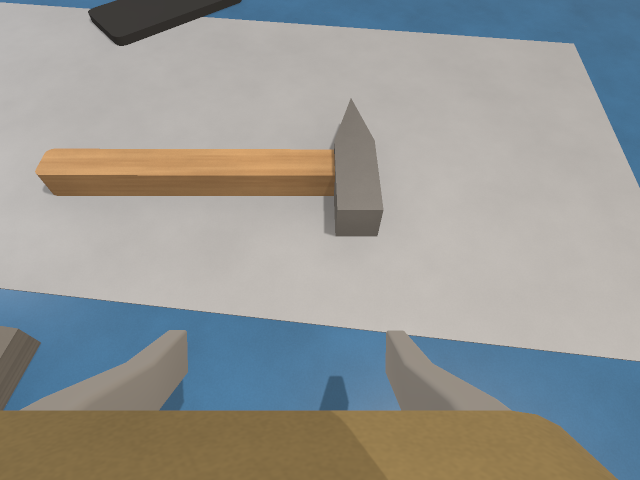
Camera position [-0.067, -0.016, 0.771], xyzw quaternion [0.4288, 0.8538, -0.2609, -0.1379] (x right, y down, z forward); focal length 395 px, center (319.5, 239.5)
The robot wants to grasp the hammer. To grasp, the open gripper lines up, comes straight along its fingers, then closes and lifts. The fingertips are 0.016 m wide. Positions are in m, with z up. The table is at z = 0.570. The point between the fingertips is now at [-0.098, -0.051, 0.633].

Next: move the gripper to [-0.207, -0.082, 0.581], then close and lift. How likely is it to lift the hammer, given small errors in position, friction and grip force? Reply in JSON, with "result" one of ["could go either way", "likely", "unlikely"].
{"result": "likely"}

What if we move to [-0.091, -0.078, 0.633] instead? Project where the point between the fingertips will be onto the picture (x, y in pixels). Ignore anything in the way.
[218, 324]

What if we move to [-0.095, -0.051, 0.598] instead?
[287, 384]

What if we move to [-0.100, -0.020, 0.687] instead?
[386, 347]

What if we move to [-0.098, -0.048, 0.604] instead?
[295, 379]
